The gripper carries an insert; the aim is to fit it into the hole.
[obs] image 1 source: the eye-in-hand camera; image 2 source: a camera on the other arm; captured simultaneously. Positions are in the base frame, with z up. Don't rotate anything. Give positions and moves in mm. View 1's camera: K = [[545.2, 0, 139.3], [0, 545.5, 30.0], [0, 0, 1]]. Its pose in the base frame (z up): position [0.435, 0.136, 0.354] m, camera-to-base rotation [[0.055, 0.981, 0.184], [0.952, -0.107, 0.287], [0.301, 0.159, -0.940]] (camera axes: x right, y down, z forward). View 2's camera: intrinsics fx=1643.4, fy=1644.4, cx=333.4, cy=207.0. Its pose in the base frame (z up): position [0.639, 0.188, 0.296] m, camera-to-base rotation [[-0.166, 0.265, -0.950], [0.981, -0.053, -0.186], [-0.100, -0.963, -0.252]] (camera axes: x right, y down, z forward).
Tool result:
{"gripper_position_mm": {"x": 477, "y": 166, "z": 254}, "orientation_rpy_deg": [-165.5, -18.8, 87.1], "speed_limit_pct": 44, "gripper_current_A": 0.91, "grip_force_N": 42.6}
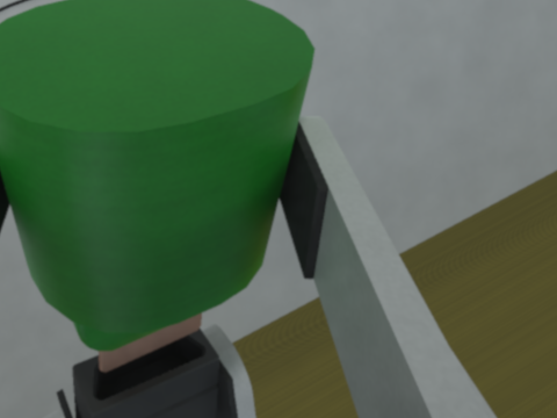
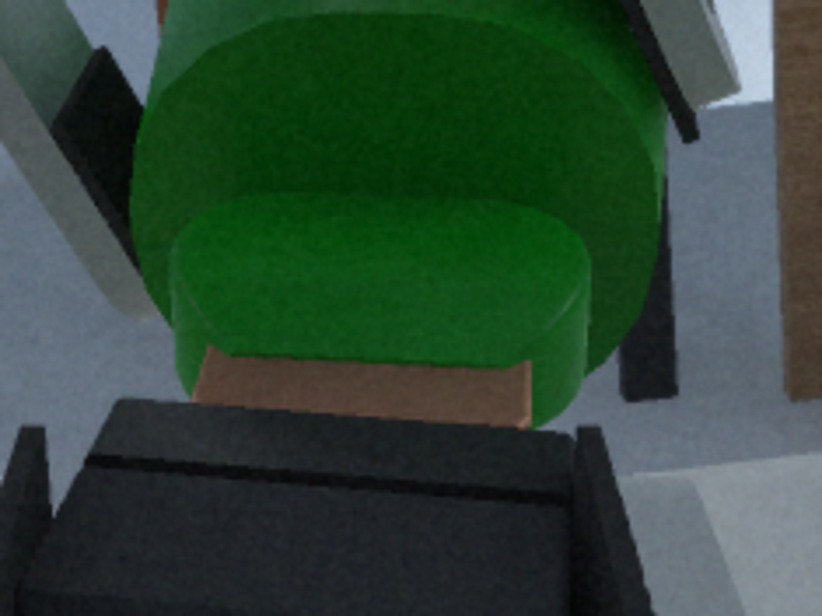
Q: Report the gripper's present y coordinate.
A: 166

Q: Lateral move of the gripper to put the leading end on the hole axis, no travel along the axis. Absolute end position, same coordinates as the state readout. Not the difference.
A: {"x": 477, "y": 166, "z": 254}
